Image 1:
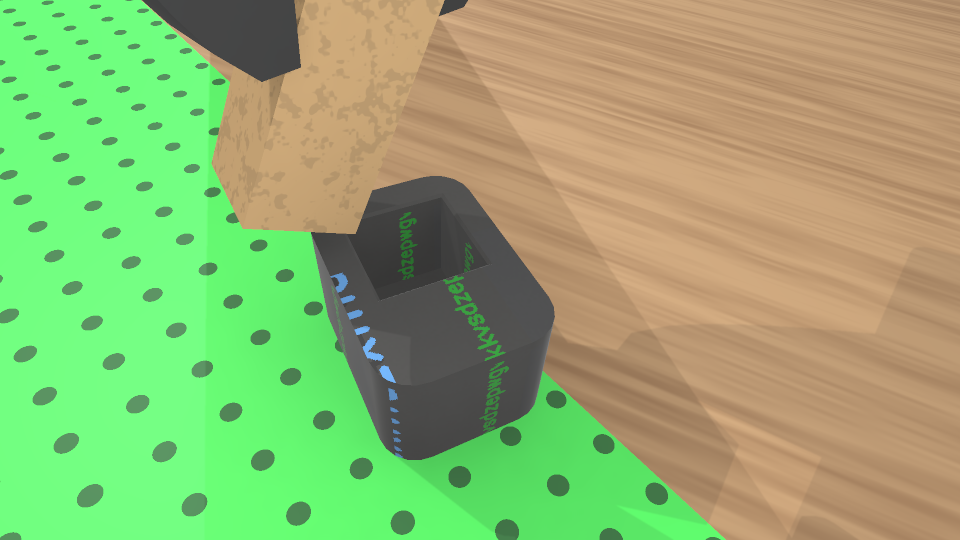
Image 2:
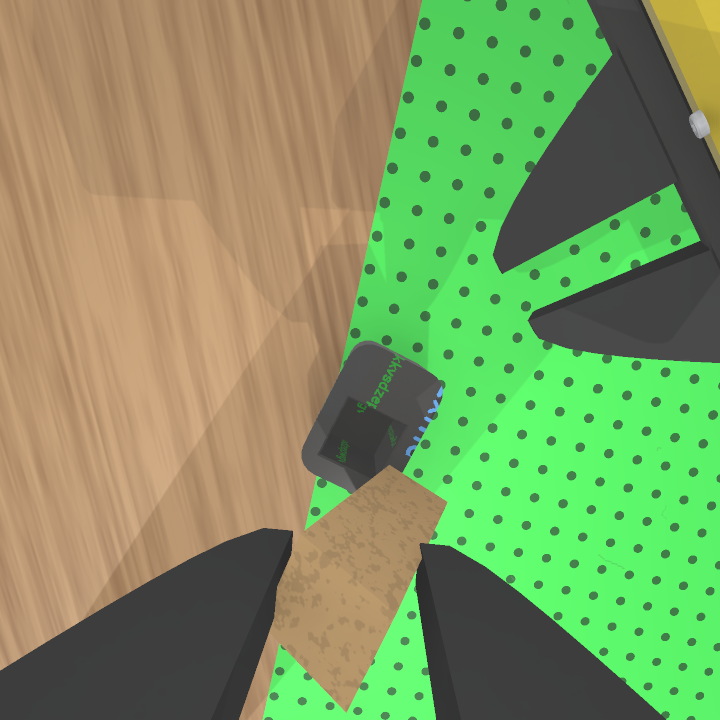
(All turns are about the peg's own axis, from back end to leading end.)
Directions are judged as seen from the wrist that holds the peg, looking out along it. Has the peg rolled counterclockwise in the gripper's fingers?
no
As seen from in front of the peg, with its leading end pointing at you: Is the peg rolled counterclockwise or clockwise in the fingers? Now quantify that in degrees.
20° counterclockwise
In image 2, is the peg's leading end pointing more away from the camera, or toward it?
away
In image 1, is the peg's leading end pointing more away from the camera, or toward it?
away
